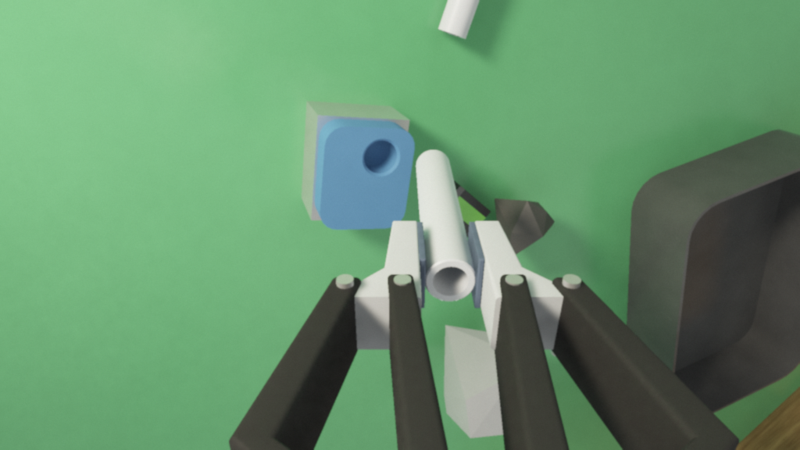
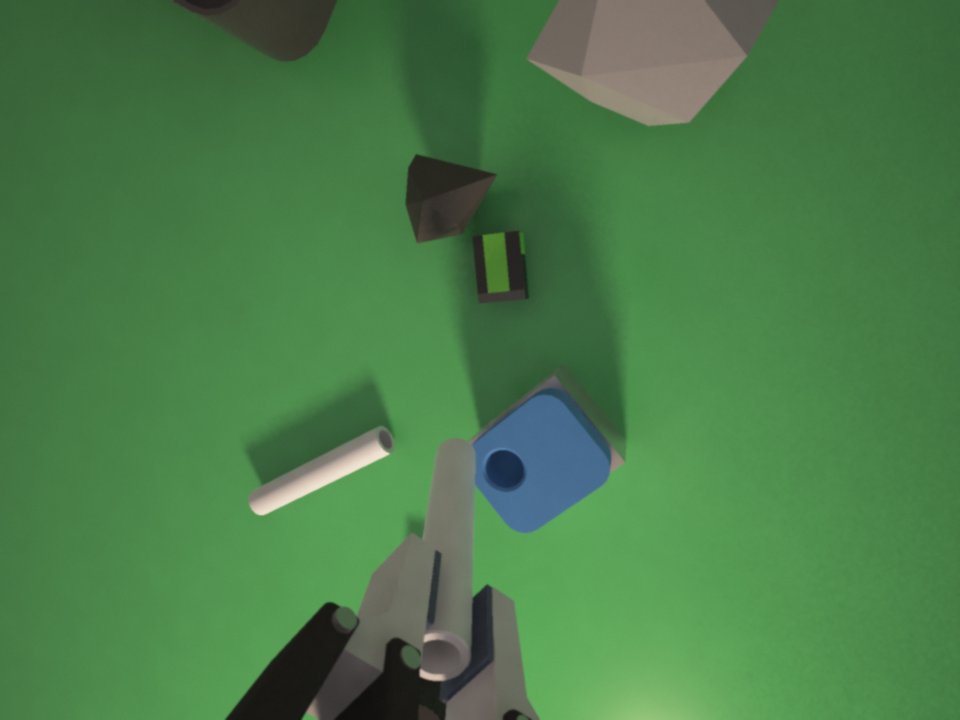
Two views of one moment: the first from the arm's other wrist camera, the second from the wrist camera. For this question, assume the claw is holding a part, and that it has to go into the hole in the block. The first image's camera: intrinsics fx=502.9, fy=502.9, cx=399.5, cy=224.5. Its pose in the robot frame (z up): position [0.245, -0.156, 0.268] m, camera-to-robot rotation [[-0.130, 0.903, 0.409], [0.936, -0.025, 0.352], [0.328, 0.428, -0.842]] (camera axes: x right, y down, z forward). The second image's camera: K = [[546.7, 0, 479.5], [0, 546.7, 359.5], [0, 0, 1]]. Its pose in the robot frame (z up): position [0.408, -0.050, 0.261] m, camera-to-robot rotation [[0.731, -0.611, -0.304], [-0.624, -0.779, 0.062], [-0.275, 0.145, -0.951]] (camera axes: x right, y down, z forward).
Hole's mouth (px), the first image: (381, 157)
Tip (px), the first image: (432, 165)
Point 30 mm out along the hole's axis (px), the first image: (401, 179)
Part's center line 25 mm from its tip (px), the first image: (436, 188)
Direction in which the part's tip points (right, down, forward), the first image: [0.00, -0.48, 0.88]
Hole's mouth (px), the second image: (503, 469)
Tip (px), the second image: (455, 455)
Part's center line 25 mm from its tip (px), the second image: (452, 492)
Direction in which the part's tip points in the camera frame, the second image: [0.00, -0.34, 0.94]
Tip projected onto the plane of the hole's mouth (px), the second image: (471, 440)
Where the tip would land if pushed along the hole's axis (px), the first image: (416, 152)
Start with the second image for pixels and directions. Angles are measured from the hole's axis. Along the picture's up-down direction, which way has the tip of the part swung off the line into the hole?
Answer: Upward
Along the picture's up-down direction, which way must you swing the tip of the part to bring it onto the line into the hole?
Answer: Downward
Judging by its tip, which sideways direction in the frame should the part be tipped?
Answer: Right
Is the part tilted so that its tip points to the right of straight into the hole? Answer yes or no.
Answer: no
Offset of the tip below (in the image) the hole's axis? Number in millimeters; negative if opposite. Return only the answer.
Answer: -11.6
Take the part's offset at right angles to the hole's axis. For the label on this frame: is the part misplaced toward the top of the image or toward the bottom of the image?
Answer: Top
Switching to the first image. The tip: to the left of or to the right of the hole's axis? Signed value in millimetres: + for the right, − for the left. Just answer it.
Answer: 18.5
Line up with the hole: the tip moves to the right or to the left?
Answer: Left
